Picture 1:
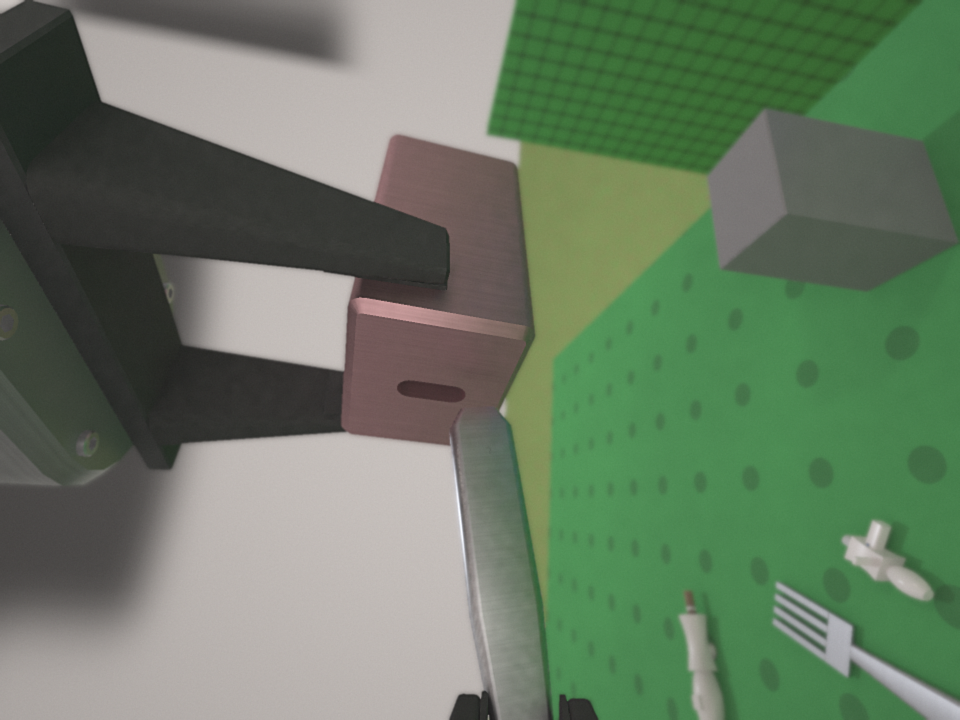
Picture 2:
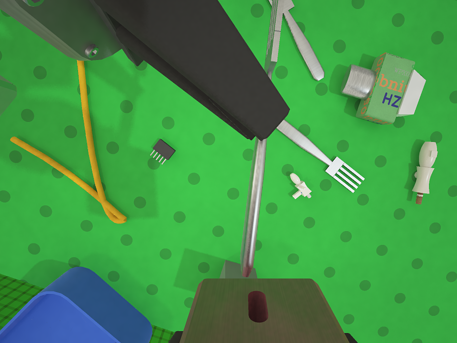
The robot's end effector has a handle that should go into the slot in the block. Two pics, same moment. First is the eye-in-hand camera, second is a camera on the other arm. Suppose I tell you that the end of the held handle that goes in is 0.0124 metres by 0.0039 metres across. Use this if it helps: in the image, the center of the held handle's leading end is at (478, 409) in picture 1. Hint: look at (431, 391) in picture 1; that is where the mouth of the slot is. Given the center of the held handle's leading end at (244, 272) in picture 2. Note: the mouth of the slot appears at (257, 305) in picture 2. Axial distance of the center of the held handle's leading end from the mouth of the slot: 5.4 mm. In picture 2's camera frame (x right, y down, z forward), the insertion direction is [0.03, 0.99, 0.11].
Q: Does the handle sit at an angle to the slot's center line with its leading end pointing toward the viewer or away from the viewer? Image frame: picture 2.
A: Toward
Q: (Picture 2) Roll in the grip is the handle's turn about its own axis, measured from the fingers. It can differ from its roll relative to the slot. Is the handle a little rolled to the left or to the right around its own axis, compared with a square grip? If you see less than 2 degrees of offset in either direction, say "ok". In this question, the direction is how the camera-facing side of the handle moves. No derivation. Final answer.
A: Left
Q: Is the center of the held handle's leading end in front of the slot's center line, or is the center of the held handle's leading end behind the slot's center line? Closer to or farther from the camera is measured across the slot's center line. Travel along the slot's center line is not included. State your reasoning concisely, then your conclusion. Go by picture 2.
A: Picture 2: leading end at (244, 272), slot at (257, 305)
Picture 1: leading end at (478, 409), slot at (431, 391)
Let g be the gap along the axis, d the offset away from picture 2's camera, and s the offset to the right in picture 2
s ≈ -3.9 mm
In picture 2 it looks 9.5 mm out along the axis: 0.8 g + 0.59 d + 0.02 s = 9.5
In picture 1 it looks 9.3 mm across the axis (right is positive): 0.99 d - 0.14 s = 9.3
Solving: g = 5.5 mm, d = 8.8 mm
Final answer: Behind
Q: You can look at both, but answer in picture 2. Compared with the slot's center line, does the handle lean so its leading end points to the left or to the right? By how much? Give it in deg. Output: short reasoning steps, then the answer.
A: Leading end at (244, 272)
50 mm back along its center line: (262, 130)
If it were straight, that would be at (241, 125)
The difference has a component of 21.3 px to the right
At about 2.96 px/mm, that's 21.3 / 2.96 = 7.2 mm
Its tail end leans asin(7.2 / 50) = 8° that way, so its leading end points to the left
Final answer: Left, 8 degrees
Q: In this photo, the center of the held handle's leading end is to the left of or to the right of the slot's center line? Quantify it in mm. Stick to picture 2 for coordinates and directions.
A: Left, 3.9 mm
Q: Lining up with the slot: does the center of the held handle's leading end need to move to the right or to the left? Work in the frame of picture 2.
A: Right
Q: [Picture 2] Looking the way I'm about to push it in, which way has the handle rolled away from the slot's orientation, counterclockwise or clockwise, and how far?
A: Counterclockwise, 4°.
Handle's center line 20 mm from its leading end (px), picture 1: (492, 513)
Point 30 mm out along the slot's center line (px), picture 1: (420, 538)
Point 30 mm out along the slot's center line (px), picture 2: (255, 210)
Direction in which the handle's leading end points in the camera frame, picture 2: [-0.13, 0.99, -0.05]
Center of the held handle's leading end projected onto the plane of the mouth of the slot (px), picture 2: (245, 287)
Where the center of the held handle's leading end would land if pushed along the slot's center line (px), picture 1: (478, 387)
